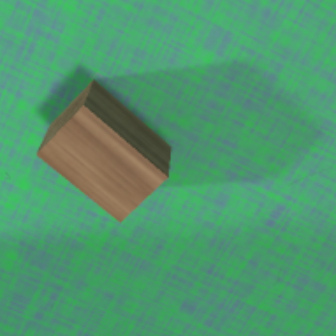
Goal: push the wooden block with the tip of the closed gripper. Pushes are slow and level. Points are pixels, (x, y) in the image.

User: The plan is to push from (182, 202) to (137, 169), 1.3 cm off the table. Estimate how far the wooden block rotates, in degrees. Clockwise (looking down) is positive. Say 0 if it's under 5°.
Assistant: 0
